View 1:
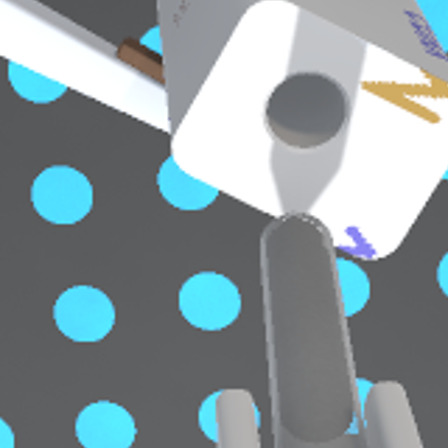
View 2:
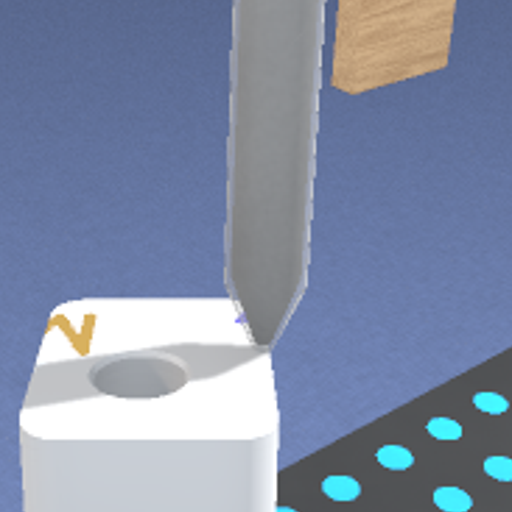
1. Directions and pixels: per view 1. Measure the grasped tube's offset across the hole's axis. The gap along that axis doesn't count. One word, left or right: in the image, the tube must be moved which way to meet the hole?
right
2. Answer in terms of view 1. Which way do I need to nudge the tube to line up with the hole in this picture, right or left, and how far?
Right, 5 mm
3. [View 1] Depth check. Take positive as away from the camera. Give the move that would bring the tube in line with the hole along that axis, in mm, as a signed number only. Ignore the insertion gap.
-12
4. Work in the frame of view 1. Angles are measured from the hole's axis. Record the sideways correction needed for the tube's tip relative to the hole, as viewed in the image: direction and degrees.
Left, 3°
